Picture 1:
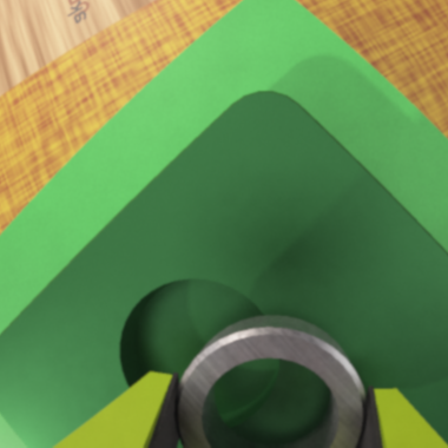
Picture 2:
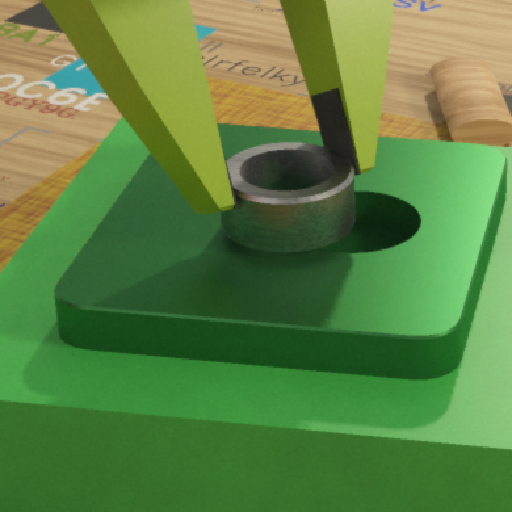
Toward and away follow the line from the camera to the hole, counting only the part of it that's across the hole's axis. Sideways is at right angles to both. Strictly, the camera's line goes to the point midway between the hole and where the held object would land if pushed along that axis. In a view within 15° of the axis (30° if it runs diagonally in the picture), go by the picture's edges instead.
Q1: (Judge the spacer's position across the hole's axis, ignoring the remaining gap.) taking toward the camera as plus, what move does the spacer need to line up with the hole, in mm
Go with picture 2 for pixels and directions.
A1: -3 mm
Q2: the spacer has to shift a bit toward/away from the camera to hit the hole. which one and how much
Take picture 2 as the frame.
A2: away, 3 mm
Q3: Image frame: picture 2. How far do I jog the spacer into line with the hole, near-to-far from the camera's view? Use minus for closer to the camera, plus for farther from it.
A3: +3 mm
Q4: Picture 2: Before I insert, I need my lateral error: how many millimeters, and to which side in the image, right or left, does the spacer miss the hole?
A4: 17 mm, left
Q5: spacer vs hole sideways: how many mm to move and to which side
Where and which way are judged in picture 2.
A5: 17 mm, right
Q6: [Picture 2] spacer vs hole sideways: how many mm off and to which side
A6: 17 mm, left
